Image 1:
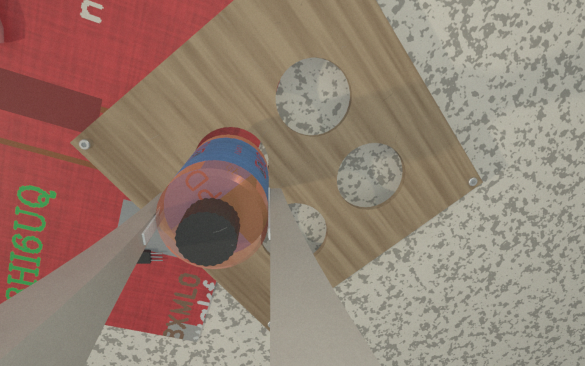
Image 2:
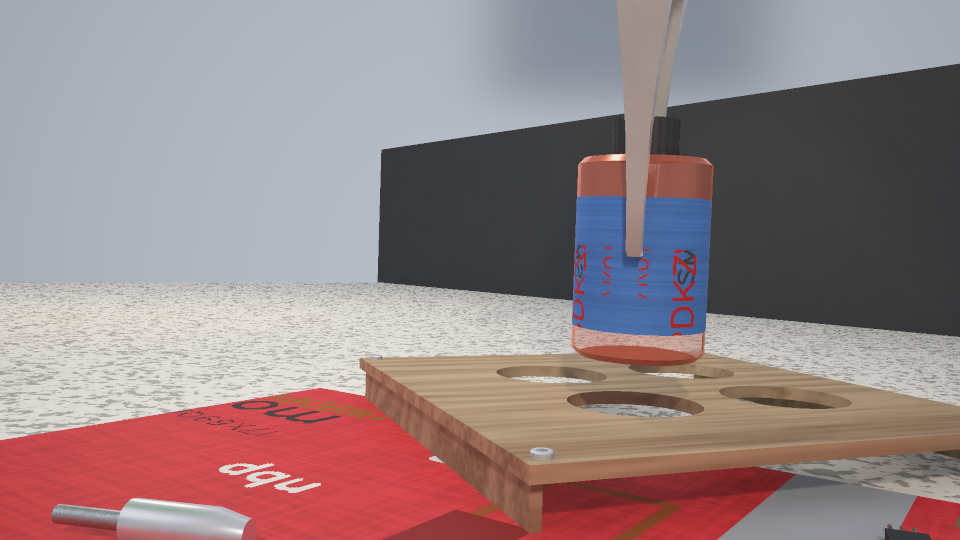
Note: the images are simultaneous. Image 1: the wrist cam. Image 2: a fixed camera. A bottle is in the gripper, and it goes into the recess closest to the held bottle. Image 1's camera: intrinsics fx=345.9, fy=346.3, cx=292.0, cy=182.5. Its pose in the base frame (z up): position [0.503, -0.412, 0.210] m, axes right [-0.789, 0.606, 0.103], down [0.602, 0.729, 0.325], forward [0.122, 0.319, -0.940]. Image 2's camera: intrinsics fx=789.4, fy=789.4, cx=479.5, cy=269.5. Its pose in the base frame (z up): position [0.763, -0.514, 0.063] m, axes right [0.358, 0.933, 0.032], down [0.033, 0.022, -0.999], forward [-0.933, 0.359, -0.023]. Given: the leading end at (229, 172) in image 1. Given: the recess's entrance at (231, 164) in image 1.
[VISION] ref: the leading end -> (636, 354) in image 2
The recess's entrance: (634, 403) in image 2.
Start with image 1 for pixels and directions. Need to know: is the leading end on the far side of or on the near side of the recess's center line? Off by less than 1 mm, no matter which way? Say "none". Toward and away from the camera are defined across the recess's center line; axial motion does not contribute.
none
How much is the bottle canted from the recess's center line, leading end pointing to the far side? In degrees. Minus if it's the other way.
-1
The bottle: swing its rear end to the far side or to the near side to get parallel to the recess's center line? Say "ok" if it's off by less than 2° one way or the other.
ok
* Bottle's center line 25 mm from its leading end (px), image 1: (224, 188)
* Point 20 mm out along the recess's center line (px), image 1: (229, 174)
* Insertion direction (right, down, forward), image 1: [-0.10, -0.33, 0.94]
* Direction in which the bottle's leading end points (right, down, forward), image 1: [-0.06, -0.34, 0.94]
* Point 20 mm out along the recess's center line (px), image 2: (636, 340)
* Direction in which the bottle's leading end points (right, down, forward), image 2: [-0.03, 1.00, 0.06]
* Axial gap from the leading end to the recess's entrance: 15.3 mm
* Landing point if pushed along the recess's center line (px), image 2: (634, 403)
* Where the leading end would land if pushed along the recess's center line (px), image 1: (231, 164)
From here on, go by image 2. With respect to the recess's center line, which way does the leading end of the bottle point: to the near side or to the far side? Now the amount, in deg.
2° to the far side
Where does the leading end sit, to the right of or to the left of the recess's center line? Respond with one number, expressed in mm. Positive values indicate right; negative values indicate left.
0.1
